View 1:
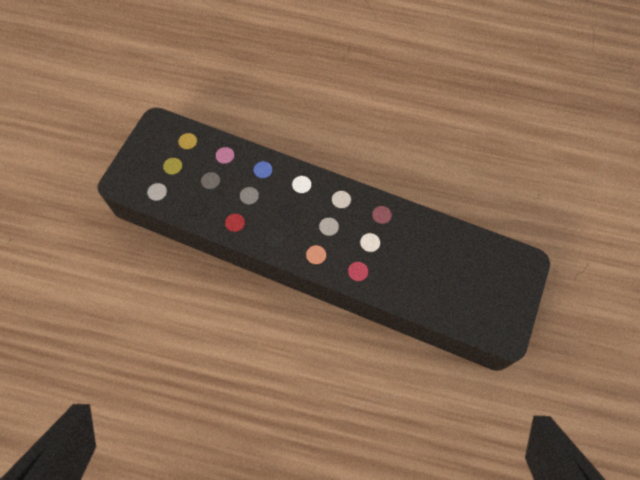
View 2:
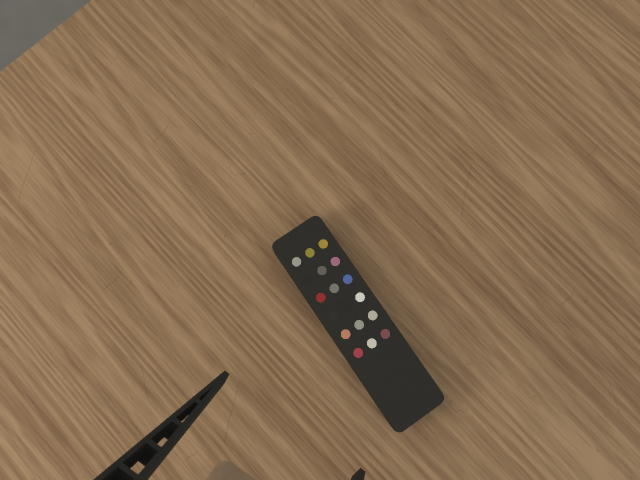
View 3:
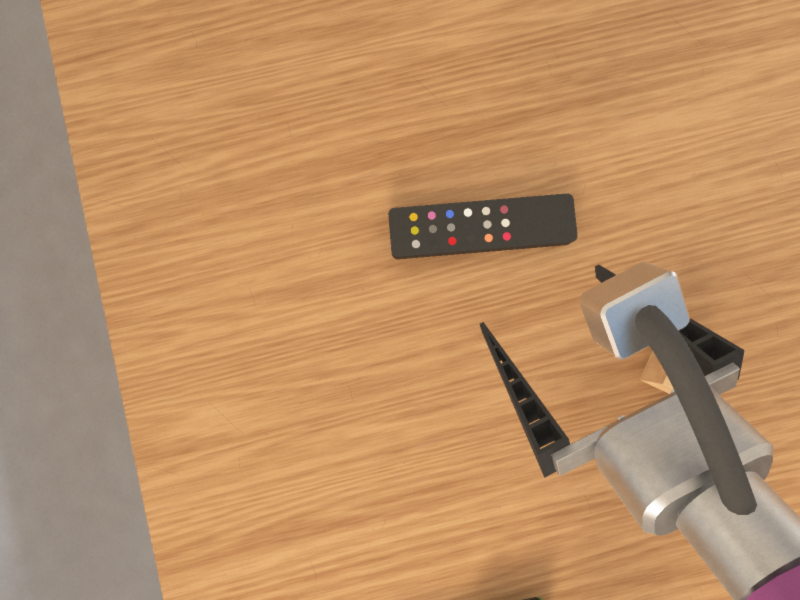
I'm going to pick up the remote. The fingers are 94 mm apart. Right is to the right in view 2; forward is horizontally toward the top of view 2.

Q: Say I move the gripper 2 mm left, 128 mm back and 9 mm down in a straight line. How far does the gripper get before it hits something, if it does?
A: All the way
